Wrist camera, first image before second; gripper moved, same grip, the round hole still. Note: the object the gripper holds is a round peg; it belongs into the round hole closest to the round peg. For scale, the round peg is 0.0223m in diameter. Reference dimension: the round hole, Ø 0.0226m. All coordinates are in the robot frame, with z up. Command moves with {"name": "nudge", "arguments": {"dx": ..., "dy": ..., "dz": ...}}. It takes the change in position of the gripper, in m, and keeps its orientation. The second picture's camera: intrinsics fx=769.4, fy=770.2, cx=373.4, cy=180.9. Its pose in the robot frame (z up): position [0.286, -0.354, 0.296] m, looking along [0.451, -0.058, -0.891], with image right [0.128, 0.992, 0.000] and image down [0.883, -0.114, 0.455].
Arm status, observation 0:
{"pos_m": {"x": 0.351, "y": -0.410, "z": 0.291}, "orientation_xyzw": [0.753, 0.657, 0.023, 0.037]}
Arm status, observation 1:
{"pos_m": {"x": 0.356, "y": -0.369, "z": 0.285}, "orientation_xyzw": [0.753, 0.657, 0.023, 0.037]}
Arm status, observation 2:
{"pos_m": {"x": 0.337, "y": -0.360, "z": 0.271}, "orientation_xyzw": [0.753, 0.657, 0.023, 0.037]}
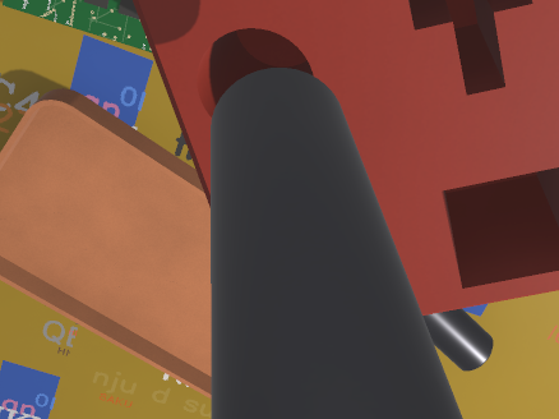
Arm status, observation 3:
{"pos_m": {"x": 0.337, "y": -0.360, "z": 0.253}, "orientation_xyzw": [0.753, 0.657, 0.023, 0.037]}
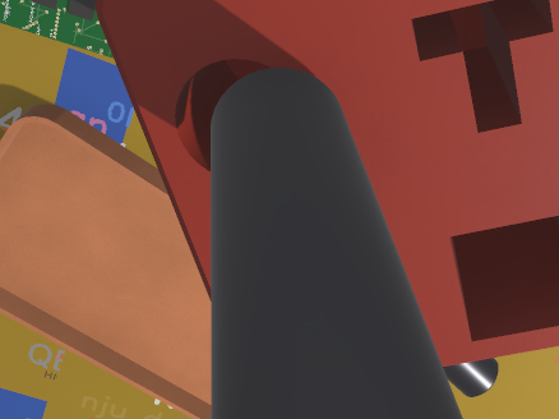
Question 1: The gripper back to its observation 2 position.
{"name": "nudge", "arguments": {"dx": 0.000, "dy": 0.000, "dz": 0.018}}
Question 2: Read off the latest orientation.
[0.753, 0.657, 0.023, 0.037]
